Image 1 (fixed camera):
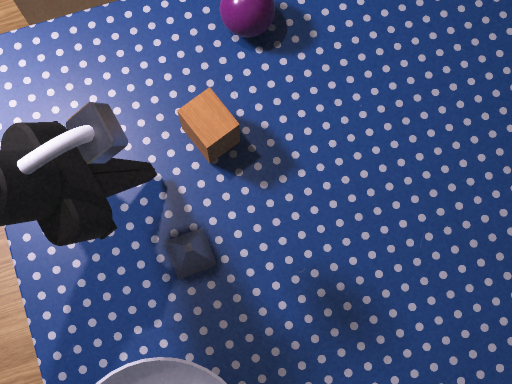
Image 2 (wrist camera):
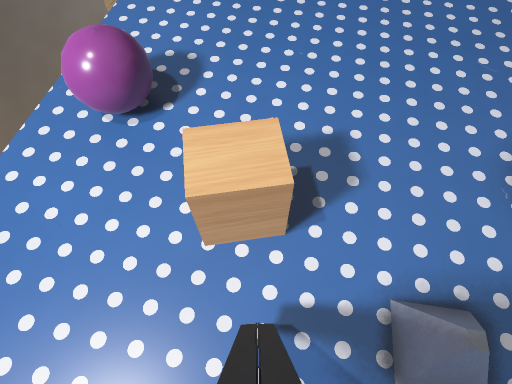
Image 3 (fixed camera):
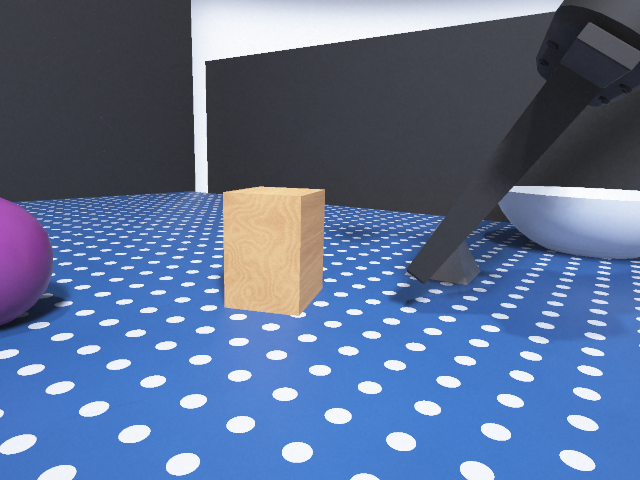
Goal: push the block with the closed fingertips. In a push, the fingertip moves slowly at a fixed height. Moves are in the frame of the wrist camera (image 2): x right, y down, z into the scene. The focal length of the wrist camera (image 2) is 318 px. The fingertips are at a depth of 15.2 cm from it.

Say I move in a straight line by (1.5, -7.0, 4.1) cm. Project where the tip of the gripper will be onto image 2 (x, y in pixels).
(281, 189)

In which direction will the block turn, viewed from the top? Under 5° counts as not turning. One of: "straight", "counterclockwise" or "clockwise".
counterclockwise

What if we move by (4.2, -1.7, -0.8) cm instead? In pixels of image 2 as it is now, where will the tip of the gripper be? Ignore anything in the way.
(350, 306)

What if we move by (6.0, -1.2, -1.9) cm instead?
(399, 325)

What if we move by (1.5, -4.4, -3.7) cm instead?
(298, 259)
